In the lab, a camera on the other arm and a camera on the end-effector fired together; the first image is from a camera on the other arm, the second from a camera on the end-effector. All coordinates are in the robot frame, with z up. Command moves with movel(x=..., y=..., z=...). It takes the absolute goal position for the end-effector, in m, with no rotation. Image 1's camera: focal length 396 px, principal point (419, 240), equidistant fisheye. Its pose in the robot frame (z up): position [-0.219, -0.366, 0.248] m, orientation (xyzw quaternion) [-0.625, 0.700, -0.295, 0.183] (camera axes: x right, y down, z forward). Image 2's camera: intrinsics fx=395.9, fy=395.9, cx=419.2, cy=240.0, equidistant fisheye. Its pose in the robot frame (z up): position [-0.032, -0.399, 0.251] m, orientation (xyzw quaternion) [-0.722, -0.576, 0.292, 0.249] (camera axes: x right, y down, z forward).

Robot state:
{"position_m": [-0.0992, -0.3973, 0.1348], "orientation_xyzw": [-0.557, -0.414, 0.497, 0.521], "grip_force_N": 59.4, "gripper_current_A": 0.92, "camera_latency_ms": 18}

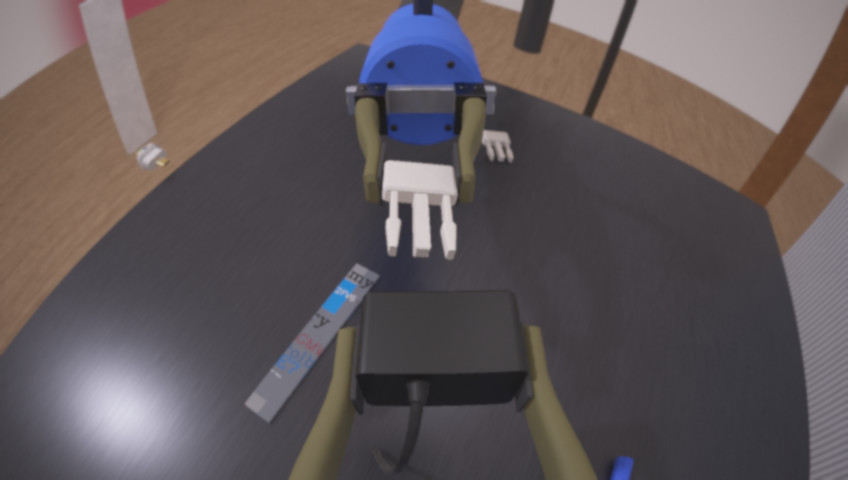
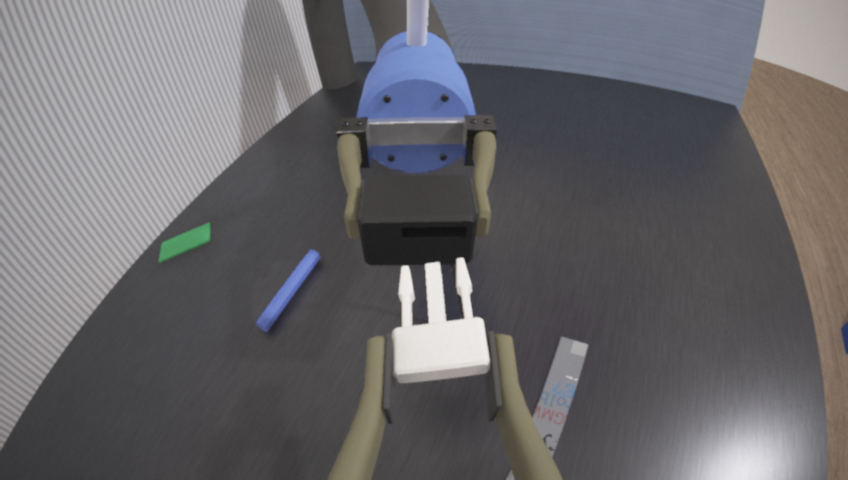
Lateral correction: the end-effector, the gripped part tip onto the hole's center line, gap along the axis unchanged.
movel(x=-0.0991, y=-0.3963, z=0.1332)
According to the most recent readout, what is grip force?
59.4 N
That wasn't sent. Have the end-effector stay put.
movel(x=-0.0992, y=-0.3973, z=0.1348)
